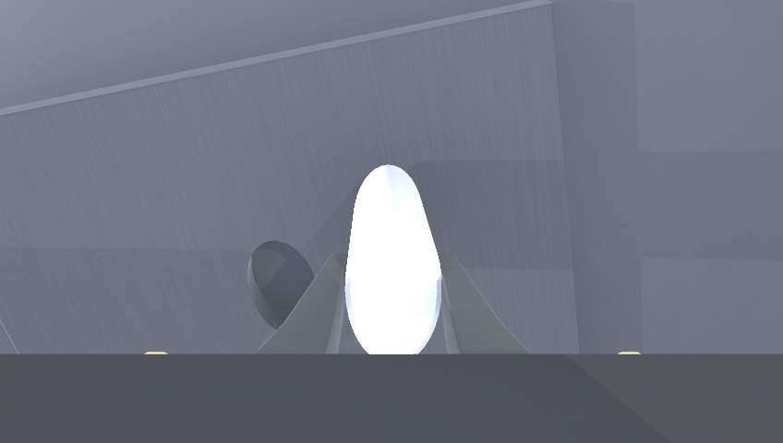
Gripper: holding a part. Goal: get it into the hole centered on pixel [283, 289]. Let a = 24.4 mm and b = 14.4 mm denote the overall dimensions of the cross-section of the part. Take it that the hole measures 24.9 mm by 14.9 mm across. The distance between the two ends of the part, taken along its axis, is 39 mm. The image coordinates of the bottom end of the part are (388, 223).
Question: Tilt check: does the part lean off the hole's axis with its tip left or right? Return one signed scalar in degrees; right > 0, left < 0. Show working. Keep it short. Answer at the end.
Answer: Tip at (388, 223)
30 mm back along its center line: (392, 271)
If it were straight, that would be at (400, 303)
The difference has a component of 9.7 px left
At about 6.17 px/mm, that's 9.7 / 6.17 = 1.6 mm
Its back end leans asin(1.6 / 30) = 3° that way, so its tip points right
Answer: 3

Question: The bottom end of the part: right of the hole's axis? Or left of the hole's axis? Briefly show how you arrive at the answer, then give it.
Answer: Tip at (388, 223), hole at (283, 289)
Gap along the axis ≈ 6.2 mm
Pushed straight in, it lands at (386, 210)
Its miss has a component of 100.9 px right
Scale that way ≈ 4.63 px/mm
Offset = 100.9 / 4.63 = 21.8 mm
Answer: Right

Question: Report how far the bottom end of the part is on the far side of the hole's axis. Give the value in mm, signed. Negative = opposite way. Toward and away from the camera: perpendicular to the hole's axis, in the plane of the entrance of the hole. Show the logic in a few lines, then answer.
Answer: Tip at (388, 223), hole at (283, 289)
Gap along the axis ≈ 6.2 mm
Pushed straight in, it lands at (386, 210)
Its miss has a component of 80.9 px toward the camera
Scale that way ≈ 4.07 px/mm
Offset = 80.9 / 4.07 = 19.9 mm
Answer: -19.9

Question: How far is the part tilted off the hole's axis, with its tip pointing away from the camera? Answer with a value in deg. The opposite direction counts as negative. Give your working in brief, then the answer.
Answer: If it were straight, the part would be seen about 26° from end-on
It's seen about 15° from end-on
Its back end leans 26 - 15 = 11° toward the camera, so its tip points away from the camera
Answer: 11

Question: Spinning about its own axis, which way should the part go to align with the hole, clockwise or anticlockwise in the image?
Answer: It should go anticlockwise.

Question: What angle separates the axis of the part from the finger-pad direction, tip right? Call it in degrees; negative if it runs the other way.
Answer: -1

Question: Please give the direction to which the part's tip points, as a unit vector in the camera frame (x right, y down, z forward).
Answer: [-0.03, -0.25, 0.97]

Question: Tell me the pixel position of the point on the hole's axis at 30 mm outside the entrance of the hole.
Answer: (270, 376)

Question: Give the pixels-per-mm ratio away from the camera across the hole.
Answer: 3.9
